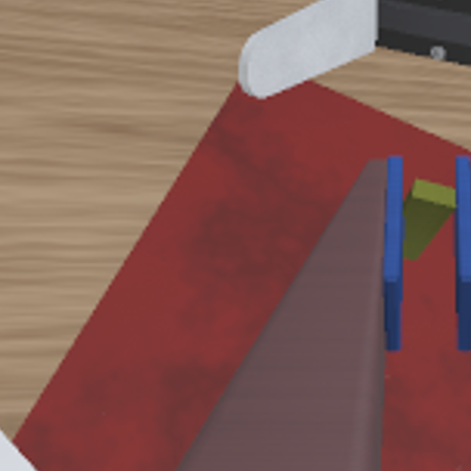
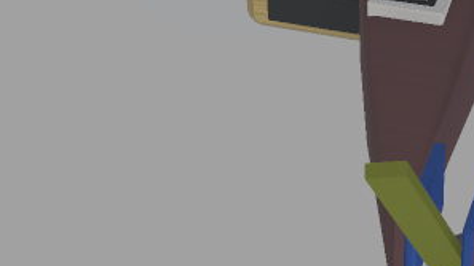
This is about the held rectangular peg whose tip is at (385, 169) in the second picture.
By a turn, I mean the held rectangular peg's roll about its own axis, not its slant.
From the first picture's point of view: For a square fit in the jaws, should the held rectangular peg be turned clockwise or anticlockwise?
anticlockwise
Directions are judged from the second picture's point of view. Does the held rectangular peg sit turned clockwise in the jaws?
no
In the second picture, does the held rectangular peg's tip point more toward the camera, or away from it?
toward
